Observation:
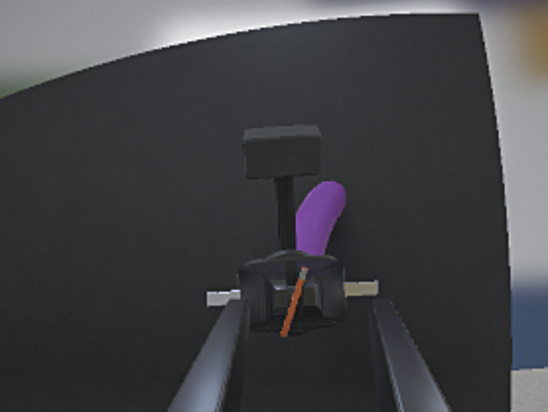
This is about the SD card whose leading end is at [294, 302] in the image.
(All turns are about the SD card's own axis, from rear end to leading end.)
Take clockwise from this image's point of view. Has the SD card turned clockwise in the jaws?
yes

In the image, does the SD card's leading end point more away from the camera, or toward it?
toward

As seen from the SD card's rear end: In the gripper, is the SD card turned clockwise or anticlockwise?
anticlockwise

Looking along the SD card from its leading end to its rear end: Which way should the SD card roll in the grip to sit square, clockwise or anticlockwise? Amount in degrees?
anticlockwise, 22 degrees
